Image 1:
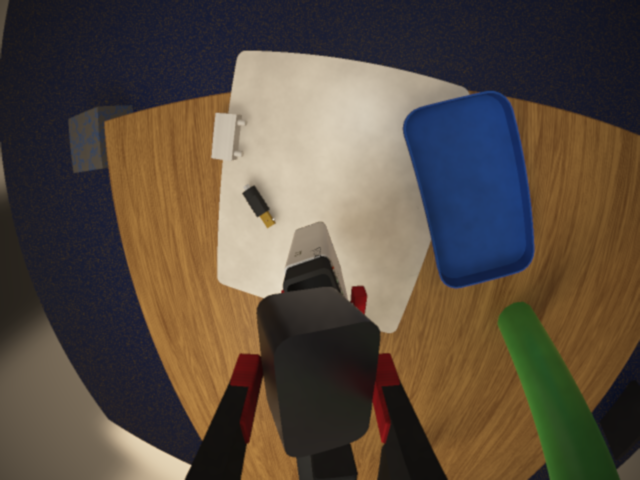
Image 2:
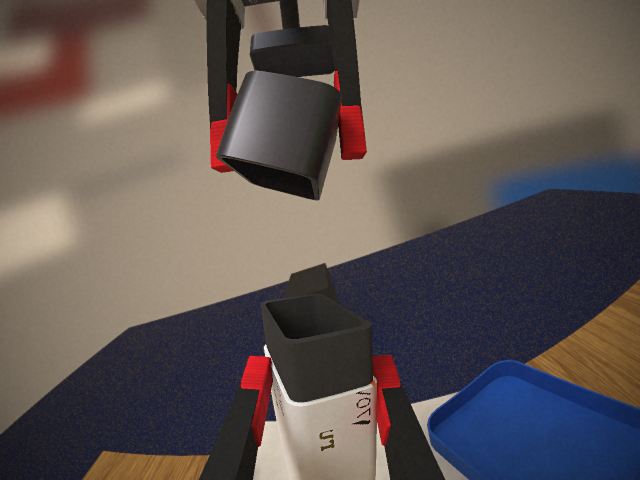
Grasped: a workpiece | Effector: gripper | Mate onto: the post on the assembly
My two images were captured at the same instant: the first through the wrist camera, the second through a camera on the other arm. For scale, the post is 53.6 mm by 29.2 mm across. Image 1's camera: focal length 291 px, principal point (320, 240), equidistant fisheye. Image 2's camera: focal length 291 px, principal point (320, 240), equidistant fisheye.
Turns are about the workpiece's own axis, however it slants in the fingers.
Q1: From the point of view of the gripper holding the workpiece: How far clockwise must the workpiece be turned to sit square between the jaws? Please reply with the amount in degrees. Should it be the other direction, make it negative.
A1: 1

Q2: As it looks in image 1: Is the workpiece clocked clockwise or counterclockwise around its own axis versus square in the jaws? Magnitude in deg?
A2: Counterclockwise, 1°
